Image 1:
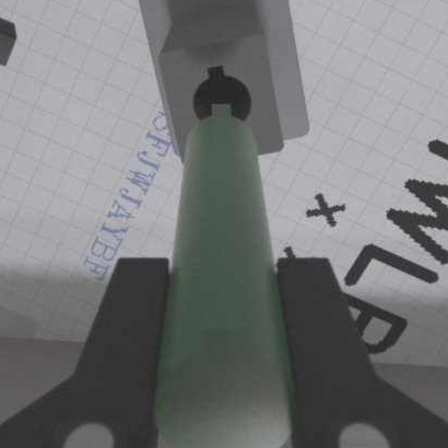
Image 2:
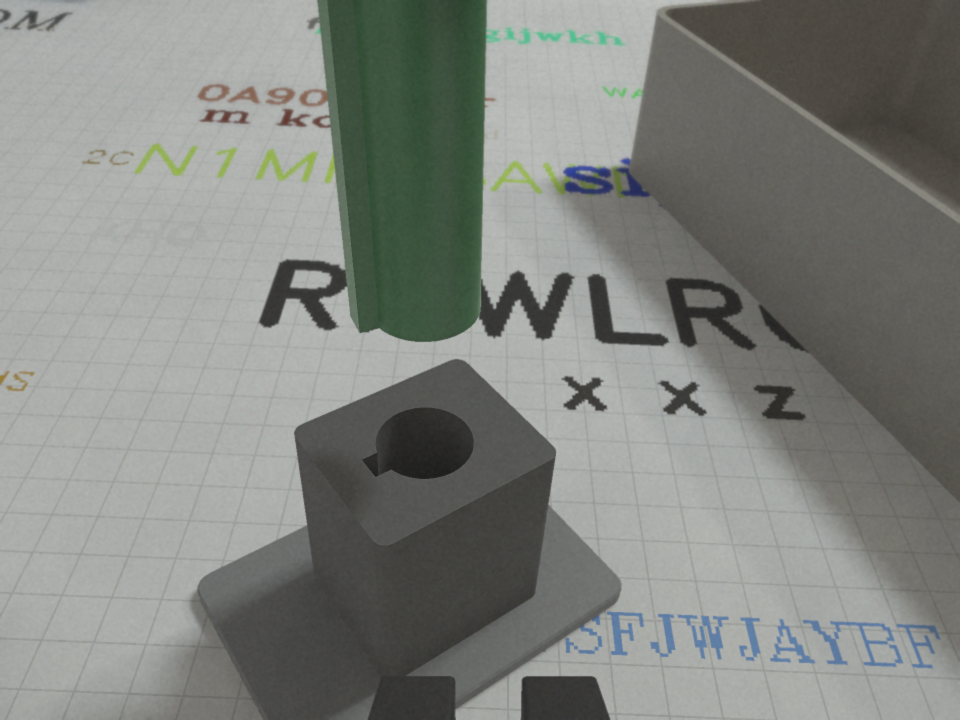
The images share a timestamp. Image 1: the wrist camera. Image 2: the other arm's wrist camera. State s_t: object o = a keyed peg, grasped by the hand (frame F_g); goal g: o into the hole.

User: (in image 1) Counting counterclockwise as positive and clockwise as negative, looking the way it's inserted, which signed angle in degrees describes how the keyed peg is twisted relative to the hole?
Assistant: -11.0°
